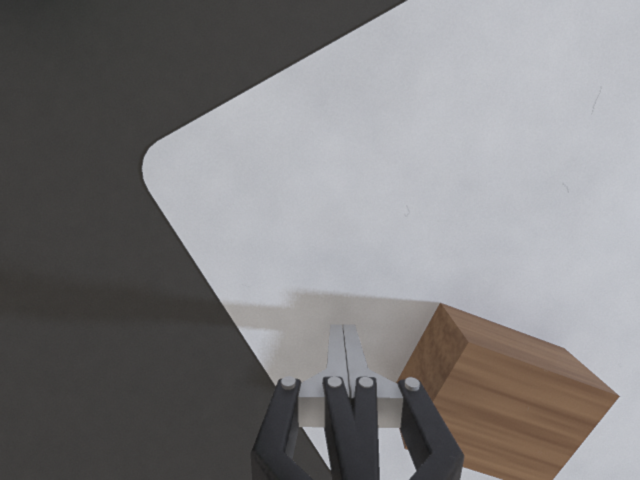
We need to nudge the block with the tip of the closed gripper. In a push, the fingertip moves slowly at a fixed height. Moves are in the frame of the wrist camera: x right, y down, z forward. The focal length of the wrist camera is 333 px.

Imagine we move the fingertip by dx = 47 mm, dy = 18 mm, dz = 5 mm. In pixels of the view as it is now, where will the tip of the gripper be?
(443, 372)

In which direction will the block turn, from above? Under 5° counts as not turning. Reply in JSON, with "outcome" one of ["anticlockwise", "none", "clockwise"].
{"outcome": "none"}
